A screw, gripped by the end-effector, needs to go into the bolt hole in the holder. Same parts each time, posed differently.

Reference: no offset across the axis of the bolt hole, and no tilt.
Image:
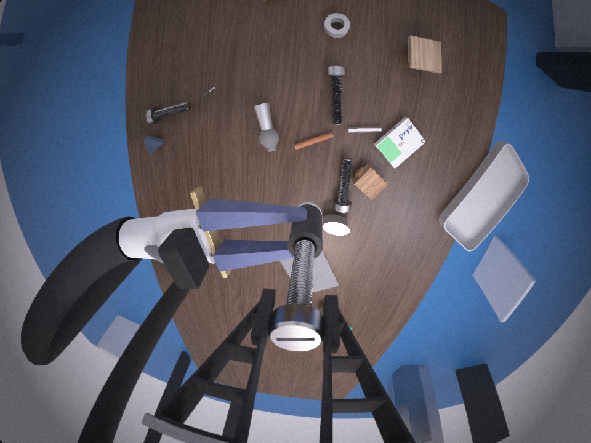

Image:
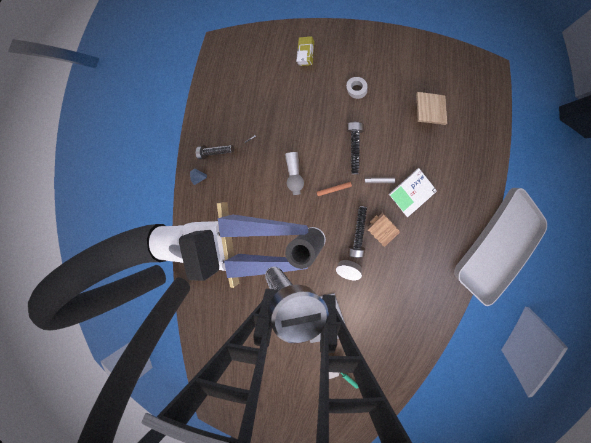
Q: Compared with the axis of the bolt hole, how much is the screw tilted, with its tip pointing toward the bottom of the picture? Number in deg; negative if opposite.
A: 7
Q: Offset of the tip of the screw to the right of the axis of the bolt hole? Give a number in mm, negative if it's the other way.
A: -16
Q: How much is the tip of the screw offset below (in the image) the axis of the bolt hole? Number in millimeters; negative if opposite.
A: 12
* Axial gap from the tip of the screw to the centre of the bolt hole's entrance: 27 mm

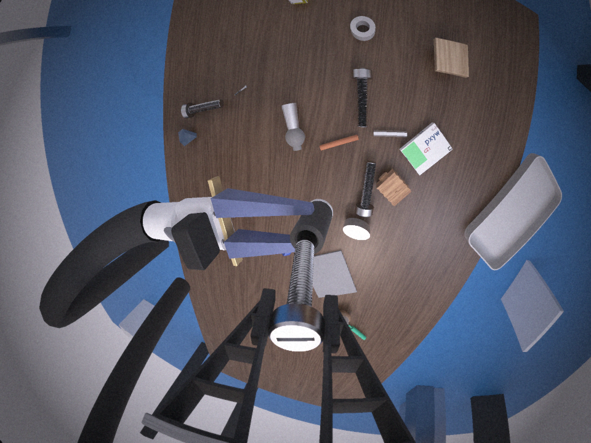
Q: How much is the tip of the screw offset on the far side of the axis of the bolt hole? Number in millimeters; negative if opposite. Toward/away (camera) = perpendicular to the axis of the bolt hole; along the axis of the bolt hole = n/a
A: 4
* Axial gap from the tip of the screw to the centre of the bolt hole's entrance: 5 mm

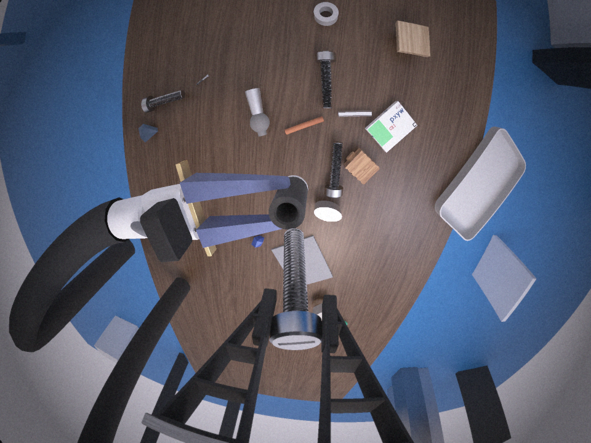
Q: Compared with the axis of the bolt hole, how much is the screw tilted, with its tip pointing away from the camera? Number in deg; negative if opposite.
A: -12
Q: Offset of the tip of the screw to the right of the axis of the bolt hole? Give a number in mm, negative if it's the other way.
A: 9
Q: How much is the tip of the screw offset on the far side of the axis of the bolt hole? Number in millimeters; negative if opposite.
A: 13
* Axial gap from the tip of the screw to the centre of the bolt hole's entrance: 7 mm

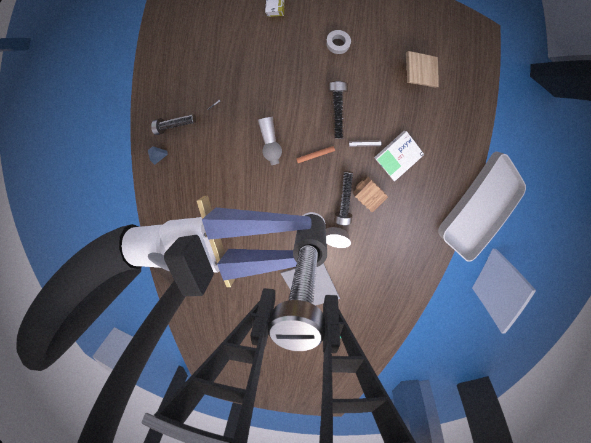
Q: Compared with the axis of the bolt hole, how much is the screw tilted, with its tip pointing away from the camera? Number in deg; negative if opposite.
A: 1
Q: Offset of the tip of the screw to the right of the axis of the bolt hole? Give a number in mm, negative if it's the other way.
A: -1
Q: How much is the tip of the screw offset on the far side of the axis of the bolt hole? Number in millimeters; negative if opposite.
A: -2
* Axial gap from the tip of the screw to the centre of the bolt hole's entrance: 1 mm

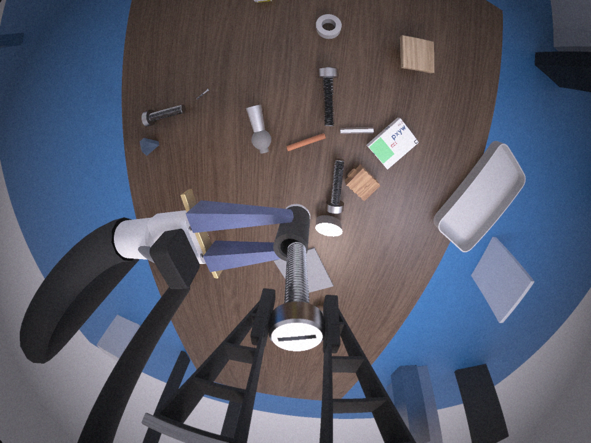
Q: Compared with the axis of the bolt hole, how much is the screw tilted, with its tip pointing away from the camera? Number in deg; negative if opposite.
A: 3
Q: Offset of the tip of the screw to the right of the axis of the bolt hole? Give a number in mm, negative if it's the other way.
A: 5
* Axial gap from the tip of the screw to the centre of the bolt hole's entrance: 1 mm

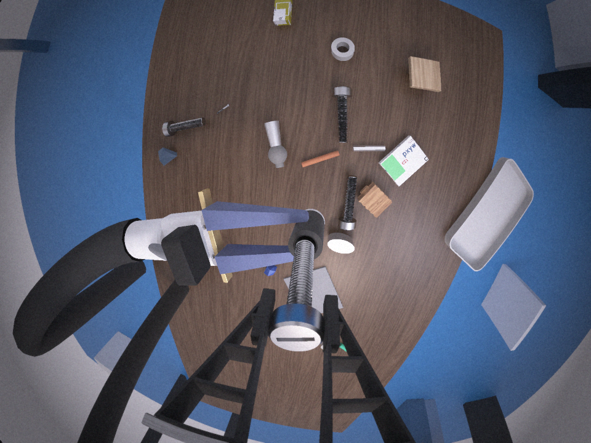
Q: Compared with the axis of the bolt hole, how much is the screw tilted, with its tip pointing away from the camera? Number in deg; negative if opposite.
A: -8
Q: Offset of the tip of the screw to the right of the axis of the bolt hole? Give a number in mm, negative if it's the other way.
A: 0
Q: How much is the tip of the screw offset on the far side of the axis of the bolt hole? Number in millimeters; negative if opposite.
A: 0
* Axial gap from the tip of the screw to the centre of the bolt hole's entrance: 1 mm

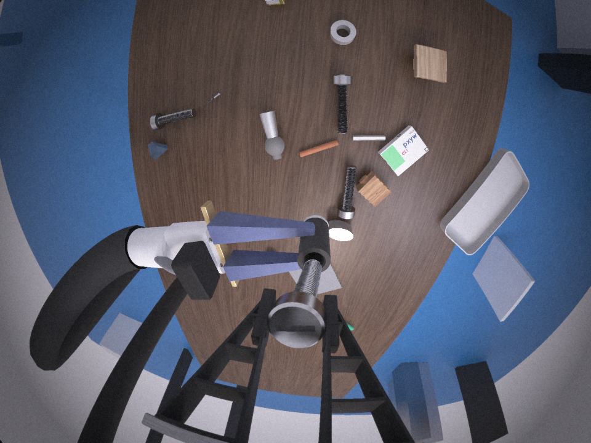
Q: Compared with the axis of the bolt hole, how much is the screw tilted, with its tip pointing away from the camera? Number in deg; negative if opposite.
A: 20
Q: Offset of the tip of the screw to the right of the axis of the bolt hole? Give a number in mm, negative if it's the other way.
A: -1
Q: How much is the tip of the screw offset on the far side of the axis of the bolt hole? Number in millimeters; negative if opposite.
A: 2
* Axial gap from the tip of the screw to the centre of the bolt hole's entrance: 6 mm
